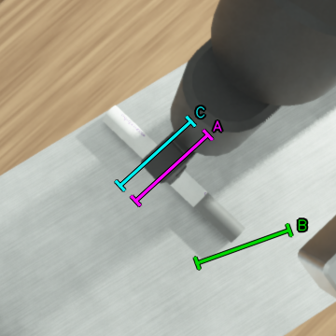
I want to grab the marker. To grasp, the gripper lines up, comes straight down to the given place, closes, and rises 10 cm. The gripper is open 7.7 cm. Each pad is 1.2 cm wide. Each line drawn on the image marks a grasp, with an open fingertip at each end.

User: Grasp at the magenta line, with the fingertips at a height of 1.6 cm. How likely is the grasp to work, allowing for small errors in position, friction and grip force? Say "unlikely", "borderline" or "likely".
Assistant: unlikely
